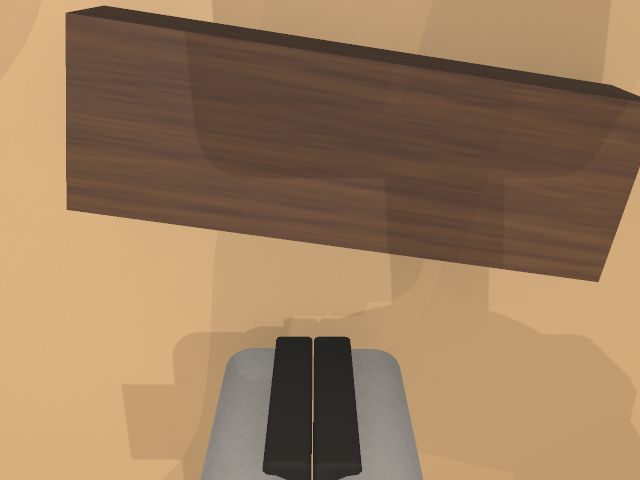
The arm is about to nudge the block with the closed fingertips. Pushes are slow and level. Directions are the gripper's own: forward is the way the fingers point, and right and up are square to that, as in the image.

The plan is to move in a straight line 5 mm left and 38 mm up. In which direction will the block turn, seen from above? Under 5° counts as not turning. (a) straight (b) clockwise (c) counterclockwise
b

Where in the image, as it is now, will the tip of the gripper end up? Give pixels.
(283, 153)

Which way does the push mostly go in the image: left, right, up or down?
up

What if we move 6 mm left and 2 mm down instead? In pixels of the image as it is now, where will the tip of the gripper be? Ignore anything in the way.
(280, 376)

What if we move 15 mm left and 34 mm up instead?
(215, 177)

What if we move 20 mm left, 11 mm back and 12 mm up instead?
(177, 343)
